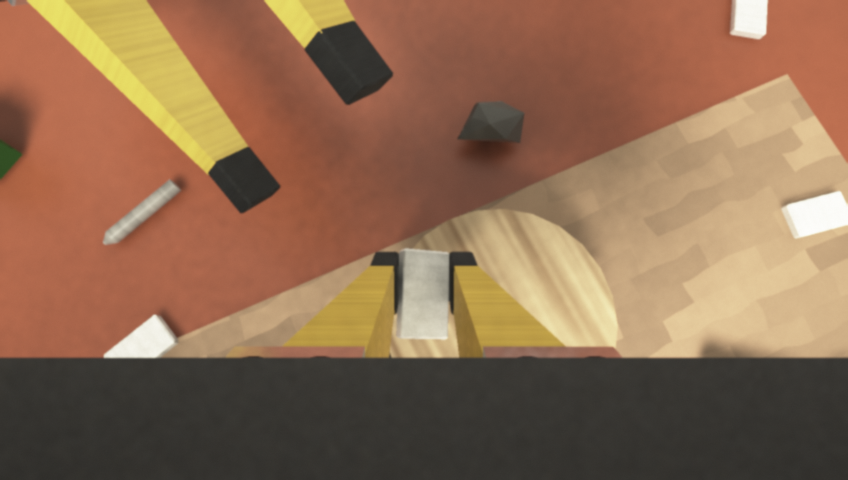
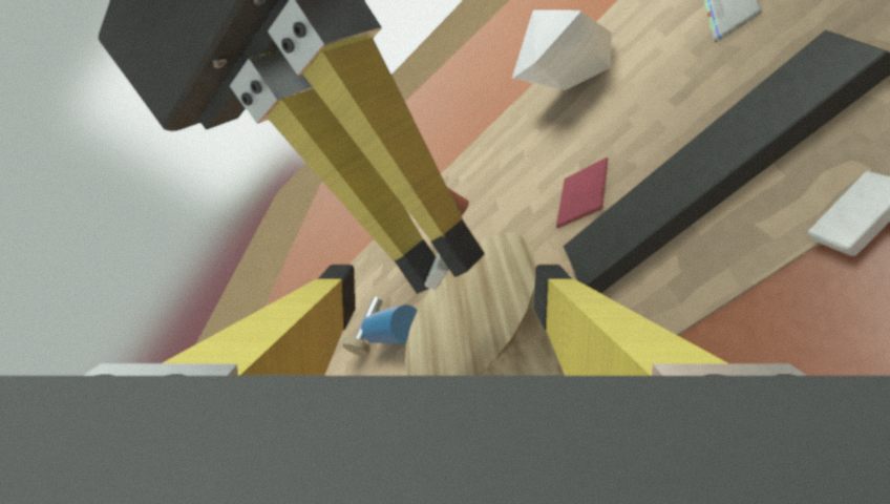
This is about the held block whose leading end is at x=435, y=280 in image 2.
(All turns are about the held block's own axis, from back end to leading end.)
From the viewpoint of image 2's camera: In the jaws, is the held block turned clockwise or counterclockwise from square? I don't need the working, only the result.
Counterclockwise
